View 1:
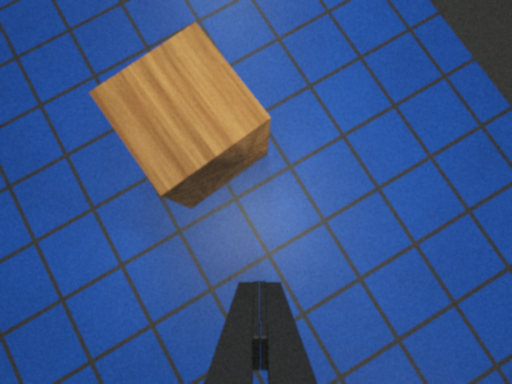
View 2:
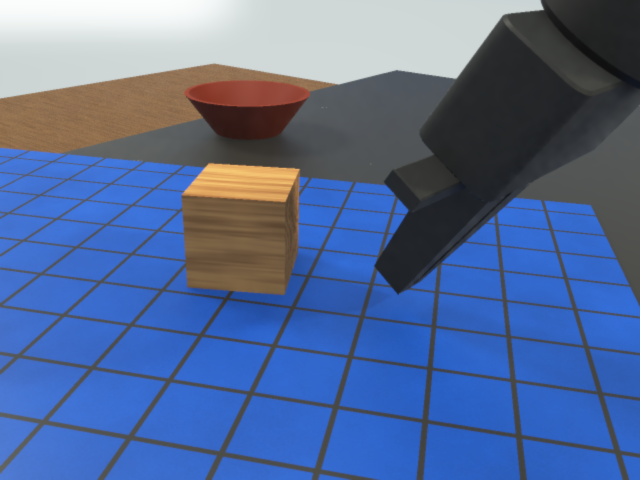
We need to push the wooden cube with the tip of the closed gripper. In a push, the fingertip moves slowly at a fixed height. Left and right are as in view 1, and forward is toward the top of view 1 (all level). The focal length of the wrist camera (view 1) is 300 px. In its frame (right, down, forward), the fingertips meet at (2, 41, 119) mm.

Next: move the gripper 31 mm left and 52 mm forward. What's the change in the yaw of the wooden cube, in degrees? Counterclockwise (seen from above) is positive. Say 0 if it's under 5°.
-28

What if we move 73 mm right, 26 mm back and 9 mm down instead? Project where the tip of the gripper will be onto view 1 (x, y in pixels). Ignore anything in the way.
(436, 358)

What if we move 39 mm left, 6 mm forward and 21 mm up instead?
(141, 288)

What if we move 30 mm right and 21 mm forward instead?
(332, 242)
